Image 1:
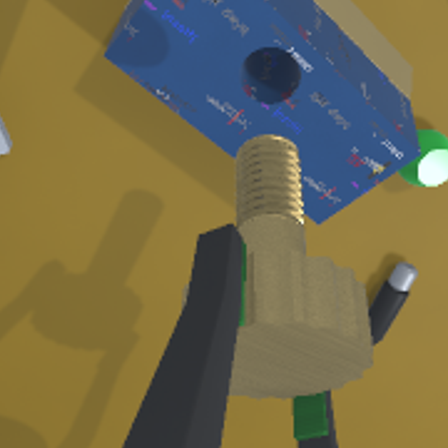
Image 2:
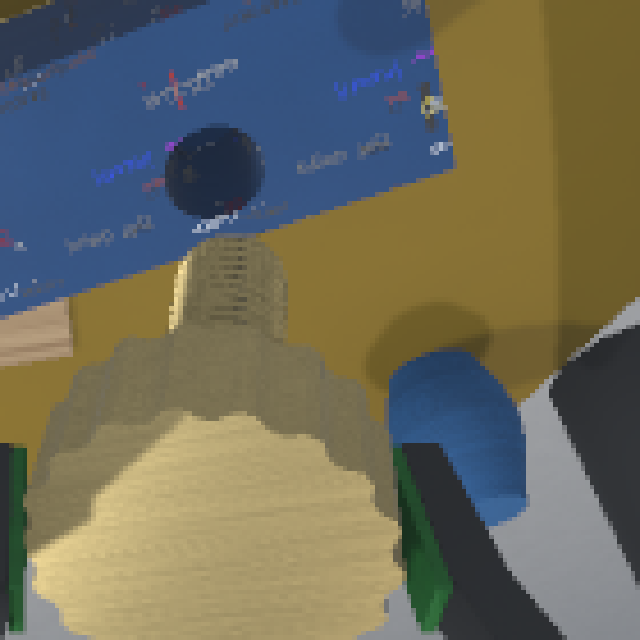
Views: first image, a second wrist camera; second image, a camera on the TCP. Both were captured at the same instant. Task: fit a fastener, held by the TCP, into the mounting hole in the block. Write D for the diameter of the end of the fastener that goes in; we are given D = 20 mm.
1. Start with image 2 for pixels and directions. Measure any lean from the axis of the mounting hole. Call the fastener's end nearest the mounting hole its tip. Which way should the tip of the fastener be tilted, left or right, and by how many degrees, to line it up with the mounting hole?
Left, 10 degrees
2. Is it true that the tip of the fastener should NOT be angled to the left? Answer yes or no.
no
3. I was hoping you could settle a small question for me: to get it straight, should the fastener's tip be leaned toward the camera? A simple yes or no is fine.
Yes
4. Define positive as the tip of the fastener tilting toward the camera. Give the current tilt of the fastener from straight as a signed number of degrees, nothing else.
-4
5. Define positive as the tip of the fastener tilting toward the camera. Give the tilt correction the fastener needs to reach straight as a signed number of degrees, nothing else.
4
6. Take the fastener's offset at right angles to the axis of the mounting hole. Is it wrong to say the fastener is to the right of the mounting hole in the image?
Yes
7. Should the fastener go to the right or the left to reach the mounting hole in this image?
The right
